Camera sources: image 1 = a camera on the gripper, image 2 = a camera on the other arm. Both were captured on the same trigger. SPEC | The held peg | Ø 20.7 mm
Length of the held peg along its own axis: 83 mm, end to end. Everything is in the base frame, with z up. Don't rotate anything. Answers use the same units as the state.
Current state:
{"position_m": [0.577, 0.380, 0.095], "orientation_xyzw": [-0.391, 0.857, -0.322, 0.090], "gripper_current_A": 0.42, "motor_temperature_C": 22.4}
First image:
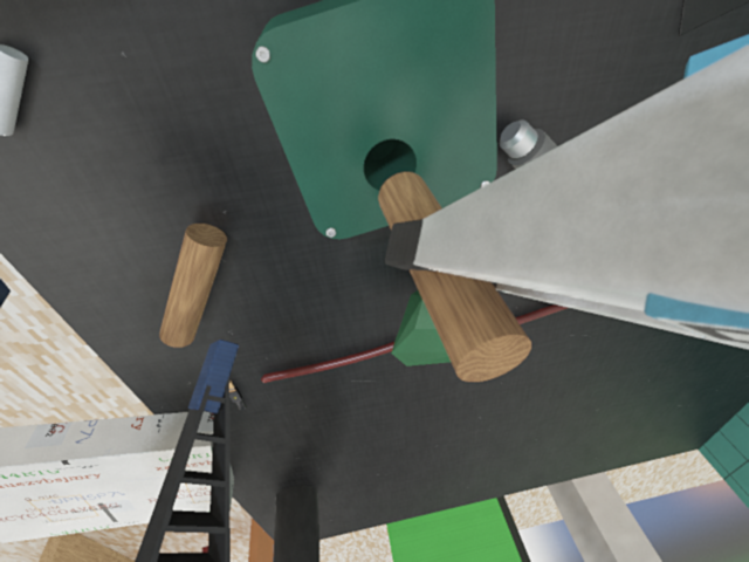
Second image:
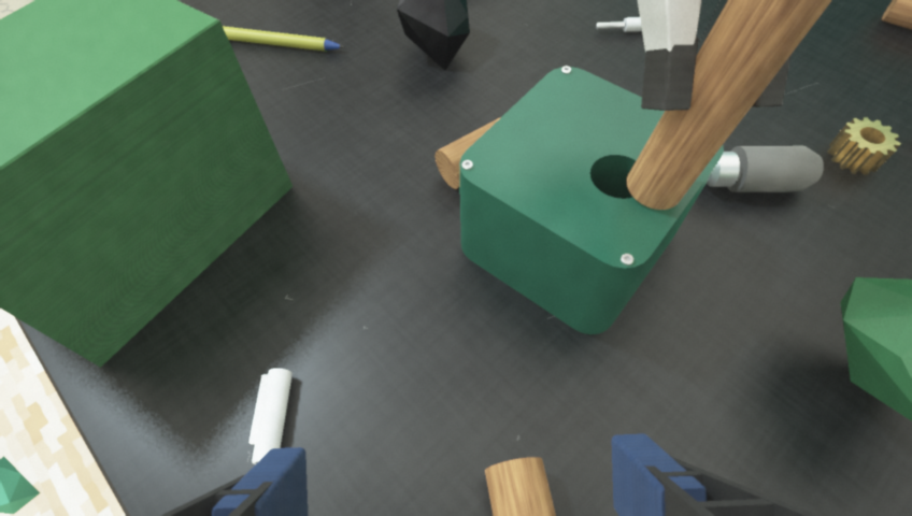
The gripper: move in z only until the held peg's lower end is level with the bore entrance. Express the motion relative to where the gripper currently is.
[0.000, 0.000, -0.001]
